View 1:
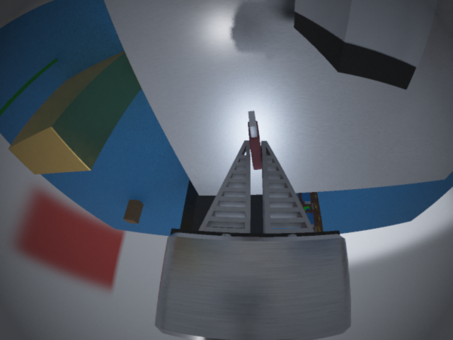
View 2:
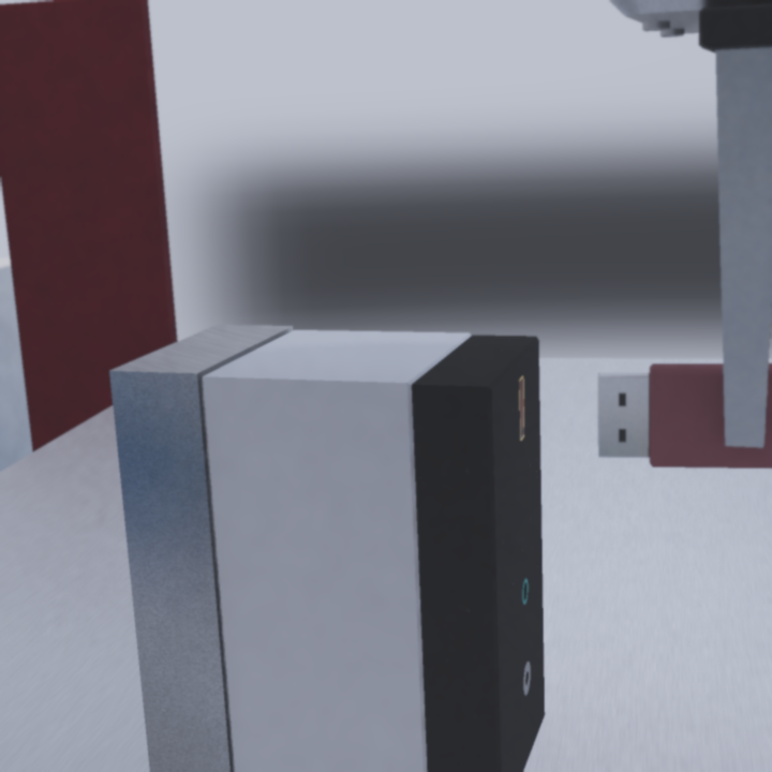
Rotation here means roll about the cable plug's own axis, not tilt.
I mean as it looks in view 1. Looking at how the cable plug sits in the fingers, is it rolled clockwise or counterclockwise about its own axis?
Counterclockwise
